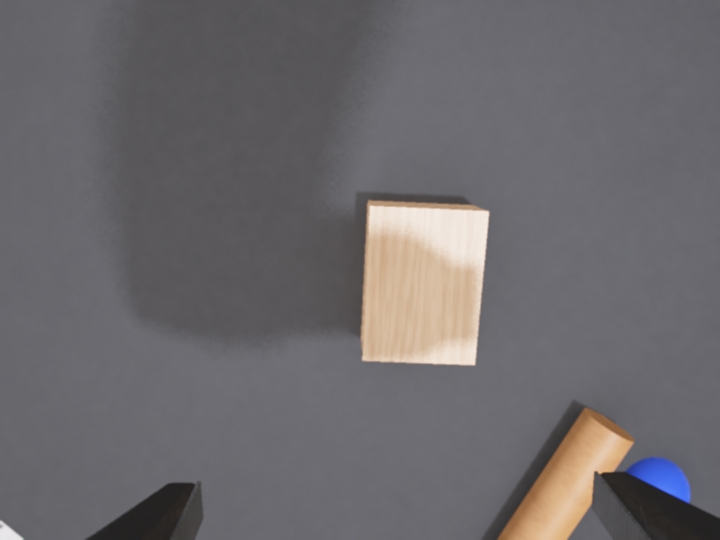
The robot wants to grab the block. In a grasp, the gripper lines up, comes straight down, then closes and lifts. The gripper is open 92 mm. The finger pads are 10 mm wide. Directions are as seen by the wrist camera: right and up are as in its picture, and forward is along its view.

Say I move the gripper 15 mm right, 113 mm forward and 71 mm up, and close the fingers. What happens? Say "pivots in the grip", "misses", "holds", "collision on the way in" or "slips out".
holds

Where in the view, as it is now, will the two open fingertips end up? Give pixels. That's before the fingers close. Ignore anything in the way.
(309, 229) and (519, 225)

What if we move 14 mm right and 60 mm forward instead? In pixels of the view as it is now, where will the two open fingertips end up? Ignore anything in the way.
(293, 427) and (562, 421)

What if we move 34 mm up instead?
(202, 353) and (592, 345)
